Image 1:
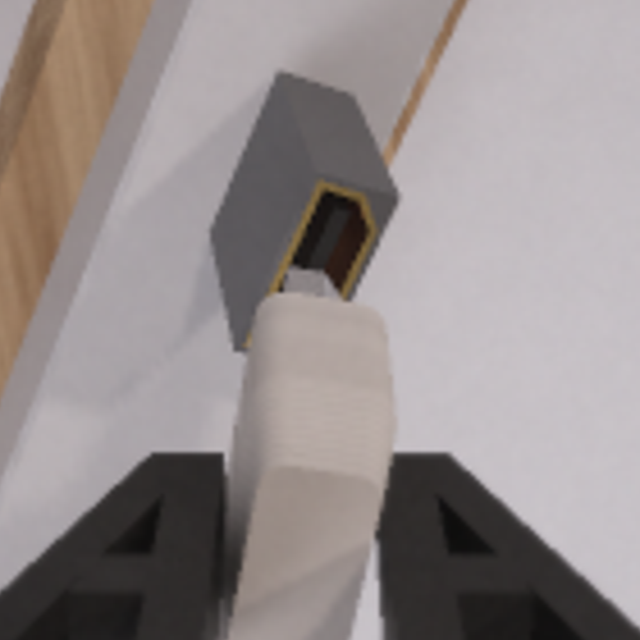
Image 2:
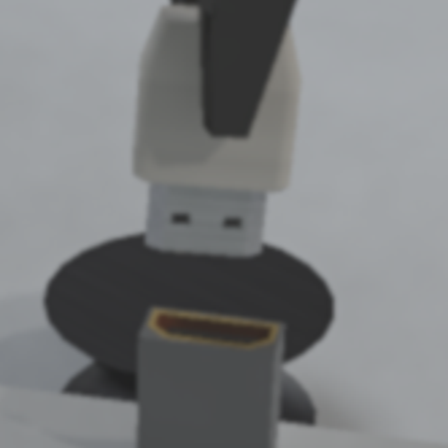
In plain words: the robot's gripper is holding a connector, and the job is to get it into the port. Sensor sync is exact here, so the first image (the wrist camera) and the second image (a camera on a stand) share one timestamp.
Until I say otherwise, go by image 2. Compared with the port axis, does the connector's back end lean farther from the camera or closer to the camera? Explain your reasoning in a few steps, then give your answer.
Tip at (202, 248)
10 mm back along its center line: (210, 168)
If it were straight, that would be at (205, 173)
The difference has a component of 6.5 px farther from the camera
At about 3.93 px/mm, that's 6.5 / 3.93 = 1.7 mm
Its back end leans asin(1.7 / 10) = 10° that way, so its tip points closer to the camera
Answer: farther
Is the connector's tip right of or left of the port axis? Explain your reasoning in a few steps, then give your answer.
Tip at (202, 248), port at (211, 330)
Gap along the axis ≈ 10.1 mm
Pushed straight in, it lands at (200, 319)
Its miss has a component of 12.0 px left
Scale that way ≈ 8.14 px/mm
Offset = 12.0 / 8.14 = 1.5 mm
Answer: left
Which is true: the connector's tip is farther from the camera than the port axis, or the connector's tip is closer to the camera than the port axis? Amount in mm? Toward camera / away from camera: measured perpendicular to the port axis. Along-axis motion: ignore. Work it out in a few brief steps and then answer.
Image 2: tip at (202, 248), port at (211, 330)
Image 1: tip at (301, 356), port at (316, 275)
Let g be the gap along the axis, d the offset away from image 2's camera, and s the offset to the right in image 2
s ≈ -1.5 mm
In image 2 it looks 9.8 mm out along the axis: 0.85 g + 0.52 d = 9.8
In image 1 it looks -2.8 mm across the axis (right is positive): -0.88 d + 0.48 s = -2.8
Solving: g = 10.1 mm, d = 2.4 mm
Answer: farther, 2.4 mm
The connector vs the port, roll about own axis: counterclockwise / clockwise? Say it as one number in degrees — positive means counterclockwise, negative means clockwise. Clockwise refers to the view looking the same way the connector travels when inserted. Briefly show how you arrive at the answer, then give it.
Across its tip, its midline runs from (145, 243) to (260, 252)
Matched to the port, that would run from (146, 239) to (259, 256)
So it's rolled about 12° counterclockwise
Answer: 12
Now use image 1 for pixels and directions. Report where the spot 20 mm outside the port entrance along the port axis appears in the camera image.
(362, 420)
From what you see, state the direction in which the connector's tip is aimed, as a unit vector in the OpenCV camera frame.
[0.00, -0.39, 0.92]
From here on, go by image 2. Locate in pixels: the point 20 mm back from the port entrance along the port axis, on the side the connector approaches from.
(217, 184)
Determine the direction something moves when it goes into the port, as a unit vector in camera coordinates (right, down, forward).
[-0.04, 0.81, 0.58]
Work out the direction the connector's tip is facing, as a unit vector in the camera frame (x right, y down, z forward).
[-0.10, 0.89, 0.44]
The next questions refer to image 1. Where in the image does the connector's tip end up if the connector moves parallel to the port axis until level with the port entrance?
(282, 287)
